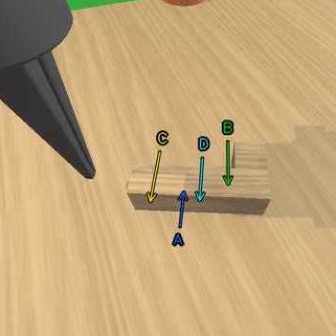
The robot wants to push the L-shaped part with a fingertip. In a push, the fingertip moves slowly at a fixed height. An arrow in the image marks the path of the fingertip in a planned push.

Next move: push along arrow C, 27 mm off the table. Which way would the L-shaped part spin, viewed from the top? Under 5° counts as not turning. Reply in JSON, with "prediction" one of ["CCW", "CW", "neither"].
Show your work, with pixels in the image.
The push goes from (159, 151) to (150, 201).
In the image, it goes mostly down.
The center of mass is at (210, 184). Projected to the push's height, it's at (211, 178).
The push's line passes left of the center of mass.
Pushing down, left of the center of mass, turns it counterclockwise.
Answer: {"prediction": "CCW"}
